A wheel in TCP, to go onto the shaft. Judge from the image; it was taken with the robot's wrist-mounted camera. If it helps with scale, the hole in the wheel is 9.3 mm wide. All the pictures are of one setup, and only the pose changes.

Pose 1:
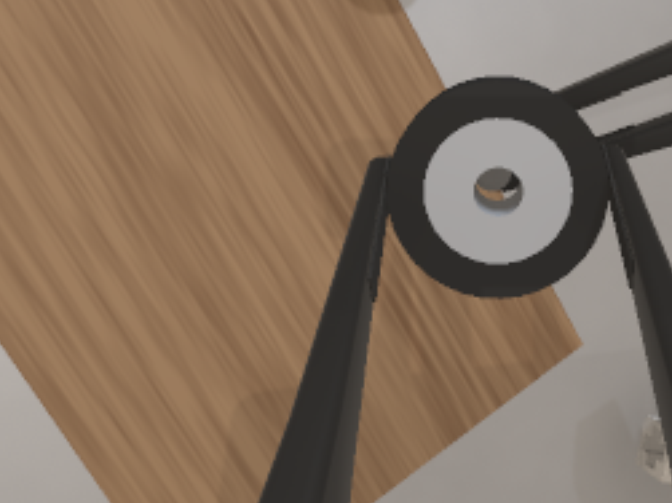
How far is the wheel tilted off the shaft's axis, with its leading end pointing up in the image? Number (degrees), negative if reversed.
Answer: 0
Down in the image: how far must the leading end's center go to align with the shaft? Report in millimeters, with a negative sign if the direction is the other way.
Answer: -0.4
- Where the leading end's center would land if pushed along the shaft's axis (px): (497, 175)
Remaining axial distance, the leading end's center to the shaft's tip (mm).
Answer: Unclear when looking along the axis: about 0 to 9 mm. A side view would settle it.

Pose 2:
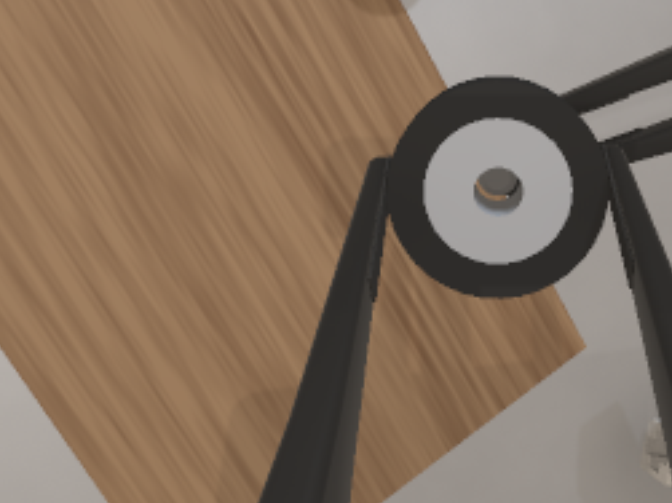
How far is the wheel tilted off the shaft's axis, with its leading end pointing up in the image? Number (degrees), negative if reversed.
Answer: 0
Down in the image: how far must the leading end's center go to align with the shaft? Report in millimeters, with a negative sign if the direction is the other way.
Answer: 0.0
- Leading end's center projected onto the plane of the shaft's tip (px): (497, 177)
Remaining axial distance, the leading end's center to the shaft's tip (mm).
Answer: Unclear when looking along the axis: about 0 to 7 mm. A side view would settle it.

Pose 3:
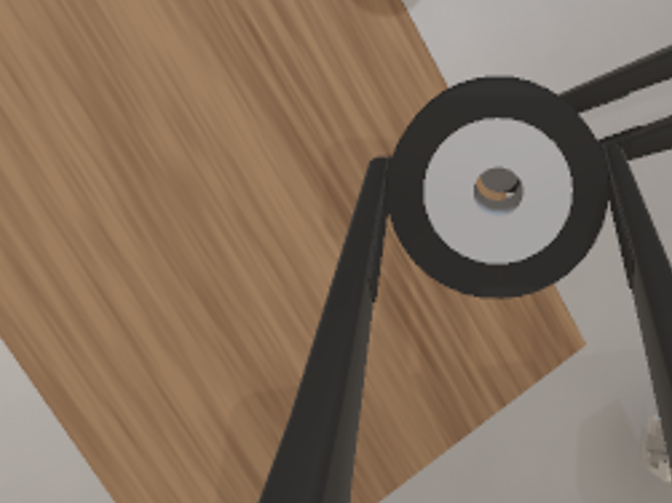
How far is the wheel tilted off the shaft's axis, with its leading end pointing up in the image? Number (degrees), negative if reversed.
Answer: 0
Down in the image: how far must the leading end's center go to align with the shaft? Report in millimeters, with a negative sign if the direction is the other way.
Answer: -0.1
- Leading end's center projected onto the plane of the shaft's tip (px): (497, 174)
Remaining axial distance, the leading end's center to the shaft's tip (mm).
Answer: Unclear when looking along the axis: about 0 to 10 mm. A side view would settle it.

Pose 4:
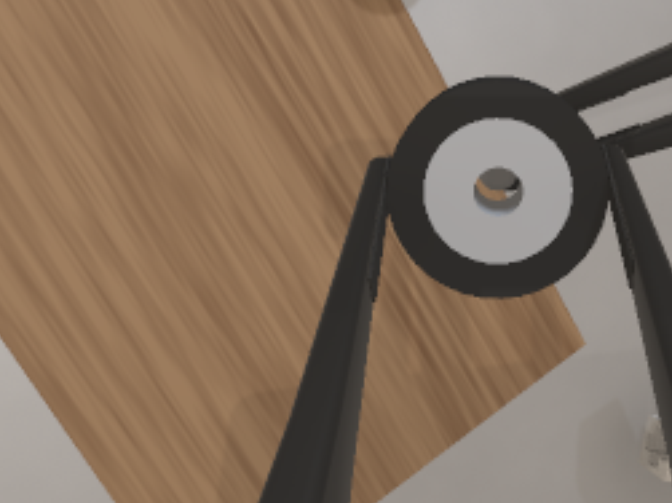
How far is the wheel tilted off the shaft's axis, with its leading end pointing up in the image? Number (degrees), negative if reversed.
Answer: 0
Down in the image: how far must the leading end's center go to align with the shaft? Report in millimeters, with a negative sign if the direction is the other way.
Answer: -0.4
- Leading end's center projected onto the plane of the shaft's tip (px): (497, 174)
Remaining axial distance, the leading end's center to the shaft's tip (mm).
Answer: Unclear when looking along the axis: about 0 to 10 mm. A side view would settle it.
